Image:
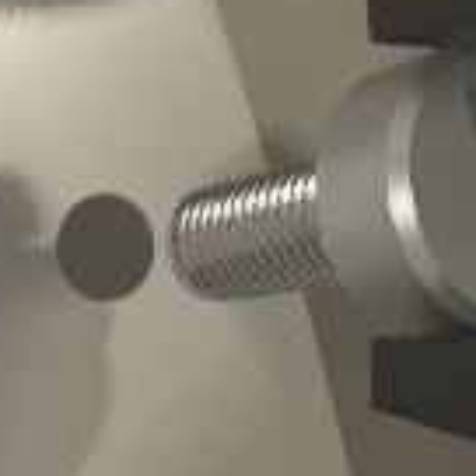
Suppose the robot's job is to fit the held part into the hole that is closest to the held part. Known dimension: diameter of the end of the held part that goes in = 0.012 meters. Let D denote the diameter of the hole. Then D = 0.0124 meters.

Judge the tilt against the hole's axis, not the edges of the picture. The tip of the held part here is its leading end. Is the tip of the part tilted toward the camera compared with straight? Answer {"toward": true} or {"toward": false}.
{"toward": true}
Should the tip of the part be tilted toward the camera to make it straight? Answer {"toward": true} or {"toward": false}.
{"toward": false}
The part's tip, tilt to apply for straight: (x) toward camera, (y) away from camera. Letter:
y
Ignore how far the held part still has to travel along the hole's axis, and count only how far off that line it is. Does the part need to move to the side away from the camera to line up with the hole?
No
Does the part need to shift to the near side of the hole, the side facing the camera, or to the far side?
near
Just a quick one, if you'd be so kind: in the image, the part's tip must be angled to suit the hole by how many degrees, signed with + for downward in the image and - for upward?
-5°
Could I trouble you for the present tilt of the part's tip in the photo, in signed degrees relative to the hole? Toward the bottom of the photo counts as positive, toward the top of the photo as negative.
+5°
